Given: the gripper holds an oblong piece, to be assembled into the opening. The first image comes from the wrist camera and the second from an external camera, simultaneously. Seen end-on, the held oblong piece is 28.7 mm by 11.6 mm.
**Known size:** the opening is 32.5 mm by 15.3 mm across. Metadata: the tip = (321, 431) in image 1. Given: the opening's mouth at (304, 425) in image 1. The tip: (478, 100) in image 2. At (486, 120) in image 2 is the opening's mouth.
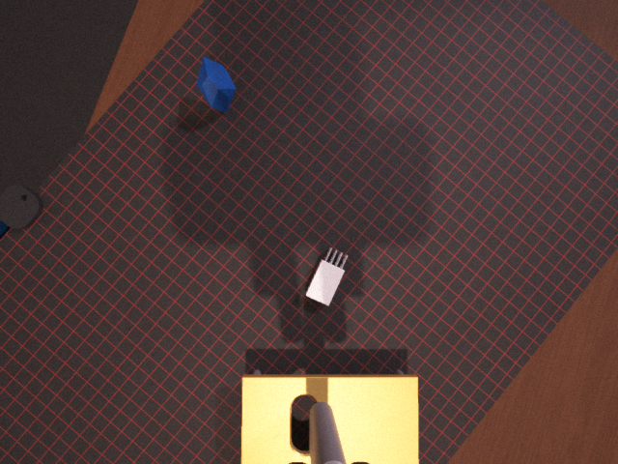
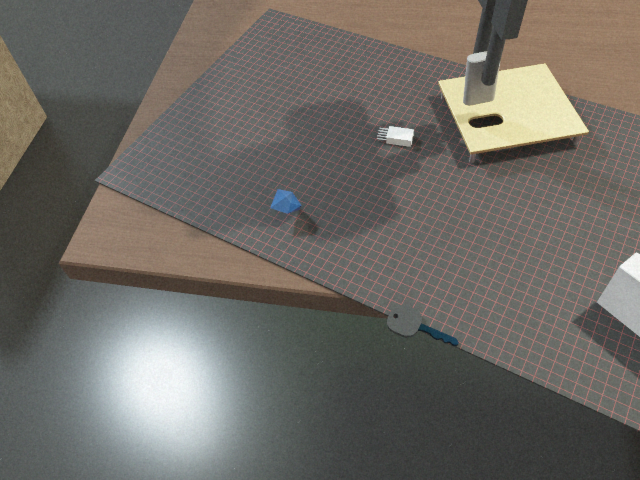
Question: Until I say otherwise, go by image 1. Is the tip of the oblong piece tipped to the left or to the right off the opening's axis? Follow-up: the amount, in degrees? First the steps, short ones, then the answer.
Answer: Tip at (321, 431)
20 mm back along its center line: (325, 456)
If it were straight, that would be at (324, 458)
The difference has a component of 1.4 px to the right
At about 2.31 px/mm, that's 1.4 / 2.31 = 0.6 mm
Its tail end leans asin(0.6 / 20) = 2° that way, so its tip points to the left
Answer: left, 2°
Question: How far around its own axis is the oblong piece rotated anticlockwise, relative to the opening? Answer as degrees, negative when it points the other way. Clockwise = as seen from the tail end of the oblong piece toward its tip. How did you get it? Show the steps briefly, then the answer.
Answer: Across its tip, its midline runs from (311, 431) to (331, 430)
Matched to the opening, that would run from (311, 431) to (331, 430)
So it's rolled about 0°
Answer: 0
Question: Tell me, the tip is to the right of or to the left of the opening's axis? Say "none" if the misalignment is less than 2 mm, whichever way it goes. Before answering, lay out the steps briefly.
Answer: Tip at (321, 431), opening at (304, 425)
Gap along the axis ≈ 18.4 mm
Pushed straight in, it lands at (319, 411)
Its miss has a component of 15.1 px to the right
Scale that way ≈ 1.8 px/mm
Offset = 15.1 / 1.8 = 8.4 mm
Answer: right
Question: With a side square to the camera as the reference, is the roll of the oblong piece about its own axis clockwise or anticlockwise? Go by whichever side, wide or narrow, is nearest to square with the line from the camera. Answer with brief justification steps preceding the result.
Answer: Across its tip, its midline runs from (311, 431) to (331, 430)
Square to the camera, that would run from (311, 433) to (331, 429)
So it's rolled about 10° clockwise
Answer: clockwise
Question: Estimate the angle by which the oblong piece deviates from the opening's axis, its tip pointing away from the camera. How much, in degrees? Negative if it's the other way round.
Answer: 3
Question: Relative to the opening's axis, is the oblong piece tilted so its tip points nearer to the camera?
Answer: no
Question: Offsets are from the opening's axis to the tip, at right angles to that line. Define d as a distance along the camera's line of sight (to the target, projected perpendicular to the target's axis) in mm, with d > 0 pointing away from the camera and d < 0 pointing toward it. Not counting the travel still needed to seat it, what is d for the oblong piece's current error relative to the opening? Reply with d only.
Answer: -7.0
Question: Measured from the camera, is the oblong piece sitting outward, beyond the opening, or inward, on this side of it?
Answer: Inward
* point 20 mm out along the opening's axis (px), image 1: (305, 448)
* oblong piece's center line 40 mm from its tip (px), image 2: (483, 63)
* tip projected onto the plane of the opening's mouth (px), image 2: (475, 115)
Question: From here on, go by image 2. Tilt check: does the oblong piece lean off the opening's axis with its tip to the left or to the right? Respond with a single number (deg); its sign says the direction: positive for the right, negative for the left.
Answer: 3
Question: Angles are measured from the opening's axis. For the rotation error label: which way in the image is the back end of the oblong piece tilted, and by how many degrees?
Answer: Left, 3°
